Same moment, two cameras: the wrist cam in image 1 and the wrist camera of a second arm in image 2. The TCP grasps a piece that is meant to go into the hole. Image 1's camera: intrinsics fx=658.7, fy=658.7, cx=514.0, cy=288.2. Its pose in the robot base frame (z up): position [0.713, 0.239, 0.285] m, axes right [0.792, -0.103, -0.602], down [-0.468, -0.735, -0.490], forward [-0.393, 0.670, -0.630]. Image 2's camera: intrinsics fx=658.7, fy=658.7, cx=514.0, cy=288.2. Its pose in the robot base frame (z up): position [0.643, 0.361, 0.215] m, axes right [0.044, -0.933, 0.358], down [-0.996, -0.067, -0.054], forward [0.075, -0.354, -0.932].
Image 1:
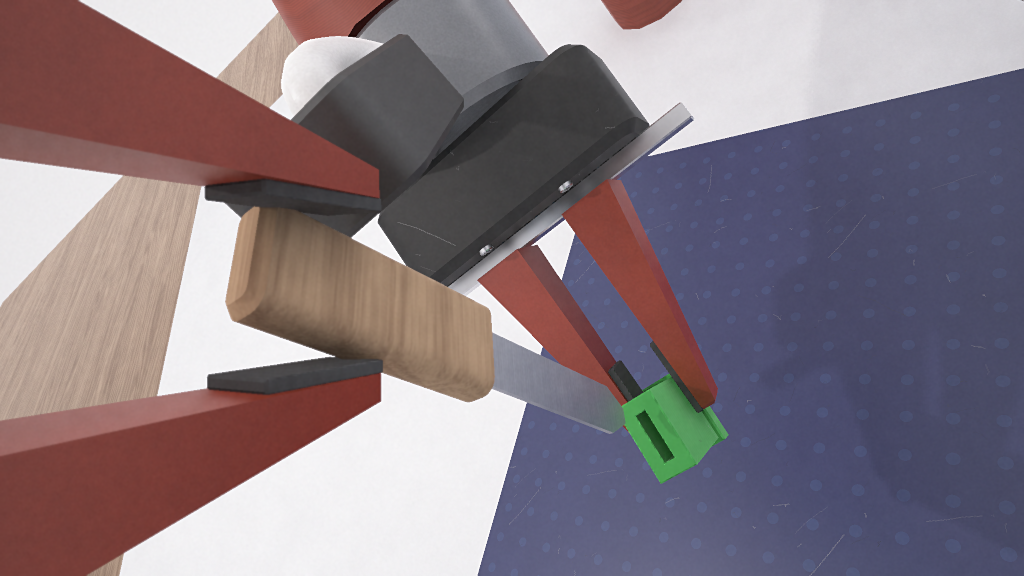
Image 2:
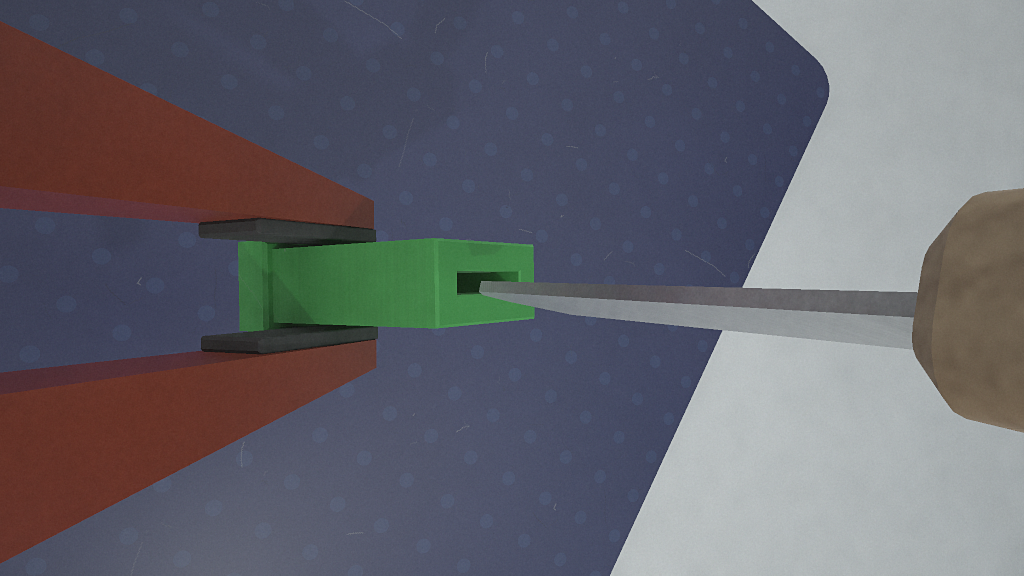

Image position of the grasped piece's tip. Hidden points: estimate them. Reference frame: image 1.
(623, 416)
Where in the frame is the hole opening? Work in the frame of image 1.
(654, 436)
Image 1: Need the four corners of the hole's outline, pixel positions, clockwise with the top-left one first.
(635, 416), (644, 410), (674, 457), (664, 463)
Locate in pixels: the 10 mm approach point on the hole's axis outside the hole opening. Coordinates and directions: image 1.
(645, 444)
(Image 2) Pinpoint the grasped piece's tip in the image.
(498, 296)
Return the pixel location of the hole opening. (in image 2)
(491, 282)
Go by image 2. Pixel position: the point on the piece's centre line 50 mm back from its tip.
(849, 321)
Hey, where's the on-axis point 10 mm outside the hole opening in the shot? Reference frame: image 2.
(547, 281)
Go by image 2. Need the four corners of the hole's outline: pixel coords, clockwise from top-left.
(458, 271), (519, 271), (520, 292), (458, 294)
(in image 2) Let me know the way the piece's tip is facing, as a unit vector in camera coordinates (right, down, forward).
[-0.47, -0.02, 0.88]
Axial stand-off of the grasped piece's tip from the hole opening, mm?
8 mm
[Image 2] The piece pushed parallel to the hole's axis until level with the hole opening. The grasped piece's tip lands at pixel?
(450, 296)
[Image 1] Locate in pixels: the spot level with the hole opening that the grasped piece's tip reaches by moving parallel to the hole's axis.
(631, 411)
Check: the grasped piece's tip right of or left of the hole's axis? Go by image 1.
left
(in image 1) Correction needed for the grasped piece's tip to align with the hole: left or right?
right
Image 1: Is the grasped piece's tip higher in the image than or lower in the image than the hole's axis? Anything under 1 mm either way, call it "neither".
higher
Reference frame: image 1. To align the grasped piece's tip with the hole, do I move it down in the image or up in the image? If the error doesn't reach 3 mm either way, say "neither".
down
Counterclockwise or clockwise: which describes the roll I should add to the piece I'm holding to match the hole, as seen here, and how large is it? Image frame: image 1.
Counterclockwise, 14°.
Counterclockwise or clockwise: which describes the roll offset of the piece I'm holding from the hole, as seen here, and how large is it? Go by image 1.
Clockwise, 14°.
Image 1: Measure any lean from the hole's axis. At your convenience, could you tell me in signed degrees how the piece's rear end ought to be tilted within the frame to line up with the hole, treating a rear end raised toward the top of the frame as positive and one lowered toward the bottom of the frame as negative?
-21°
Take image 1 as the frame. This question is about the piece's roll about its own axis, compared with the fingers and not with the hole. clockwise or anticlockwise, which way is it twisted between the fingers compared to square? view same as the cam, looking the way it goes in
anticlockwise
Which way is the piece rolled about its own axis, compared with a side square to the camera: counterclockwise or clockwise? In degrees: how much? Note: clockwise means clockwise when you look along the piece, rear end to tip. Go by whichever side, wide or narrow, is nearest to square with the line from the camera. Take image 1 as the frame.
counterclockwise, 35°
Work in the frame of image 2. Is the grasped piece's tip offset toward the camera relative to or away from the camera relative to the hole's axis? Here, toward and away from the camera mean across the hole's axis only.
toward
